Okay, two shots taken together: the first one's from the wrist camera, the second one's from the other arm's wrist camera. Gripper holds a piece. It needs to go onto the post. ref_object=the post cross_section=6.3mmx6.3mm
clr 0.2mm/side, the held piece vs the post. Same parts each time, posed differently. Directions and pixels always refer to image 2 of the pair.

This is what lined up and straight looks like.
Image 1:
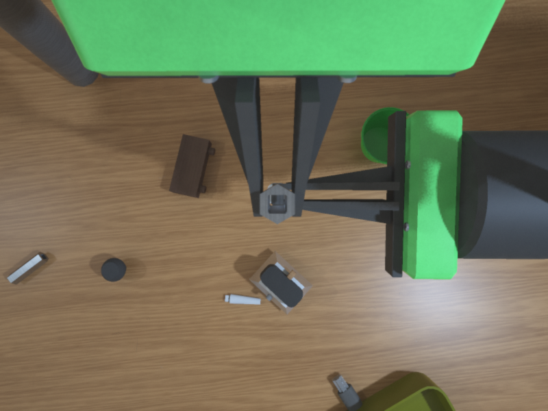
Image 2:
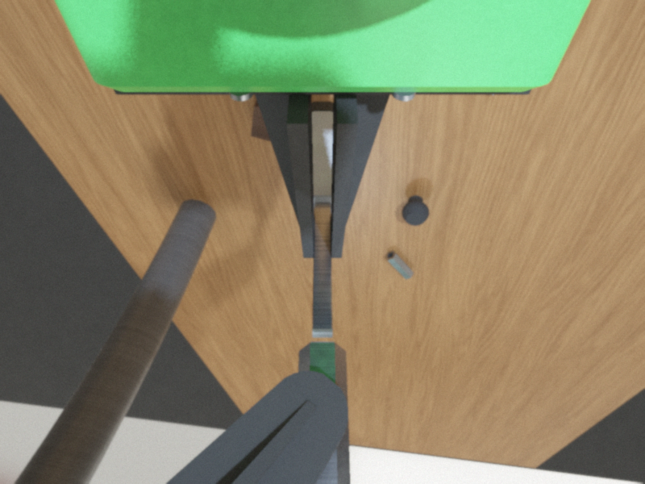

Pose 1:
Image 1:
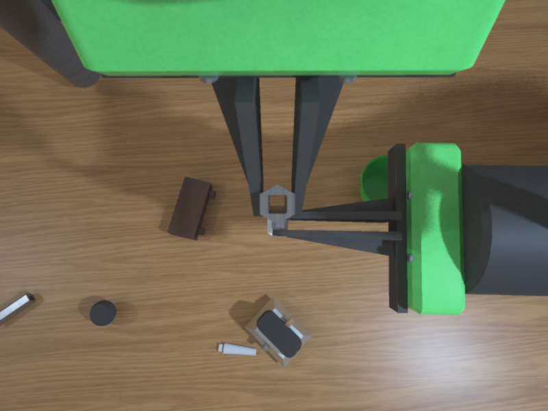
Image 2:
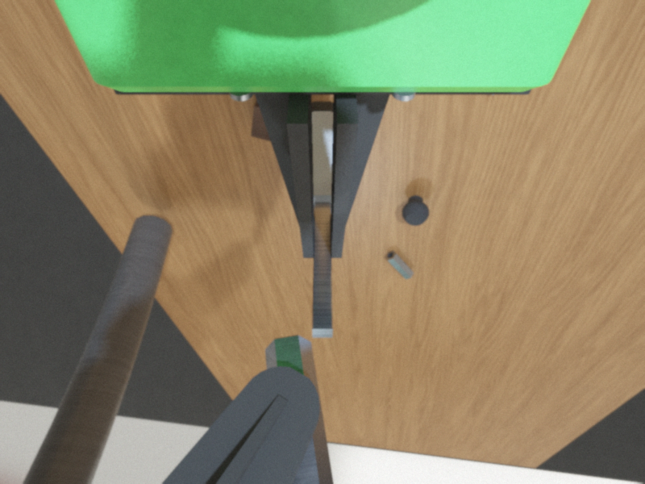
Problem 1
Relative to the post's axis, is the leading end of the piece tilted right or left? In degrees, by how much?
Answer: Left, 9 degrees
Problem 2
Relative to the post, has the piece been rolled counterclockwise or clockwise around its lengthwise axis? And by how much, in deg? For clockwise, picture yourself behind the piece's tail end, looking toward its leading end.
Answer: Counterclockwise, 1 degree
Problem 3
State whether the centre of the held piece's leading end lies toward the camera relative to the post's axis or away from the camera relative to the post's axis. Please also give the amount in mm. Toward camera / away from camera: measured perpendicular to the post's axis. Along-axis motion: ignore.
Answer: Away, 1.2 mm
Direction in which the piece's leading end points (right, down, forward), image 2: [-0.16, -0.78, 0.60]
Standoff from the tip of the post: 3.5 mm
